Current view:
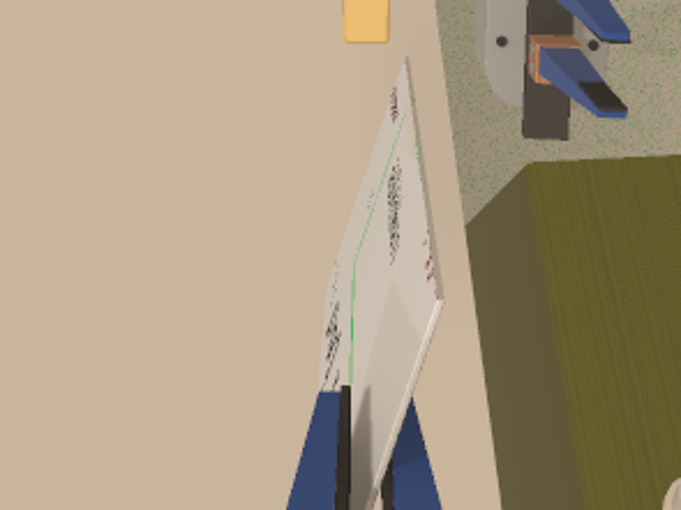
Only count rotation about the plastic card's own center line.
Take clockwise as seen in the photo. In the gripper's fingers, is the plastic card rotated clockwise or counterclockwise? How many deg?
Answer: 19 degrees clockwise

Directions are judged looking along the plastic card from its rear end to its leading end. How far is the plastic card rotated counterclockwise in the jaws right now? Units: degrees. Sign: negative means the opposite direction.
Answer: -19

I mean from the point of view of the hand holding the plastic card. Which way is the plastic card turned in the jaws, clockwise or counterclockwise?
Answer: clockwise

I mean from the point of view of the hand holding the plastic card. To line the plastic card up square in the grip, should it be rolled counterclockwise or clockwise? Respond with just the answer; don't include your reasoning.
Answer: counterclockwise
